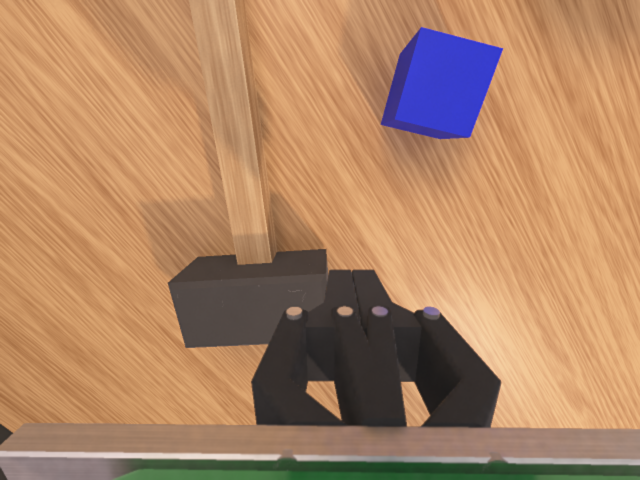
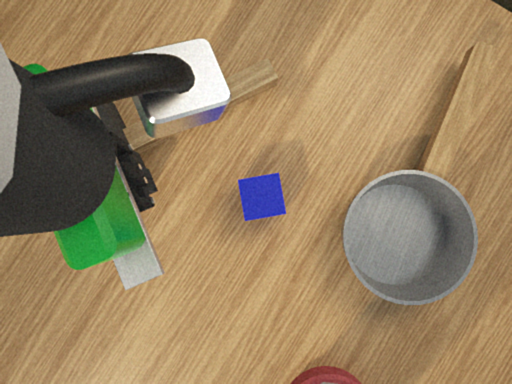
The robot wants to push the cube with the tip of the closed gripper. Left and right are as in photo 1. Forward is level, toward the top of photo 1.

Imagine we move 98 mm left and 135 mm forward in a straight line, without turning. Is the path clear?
Yes.
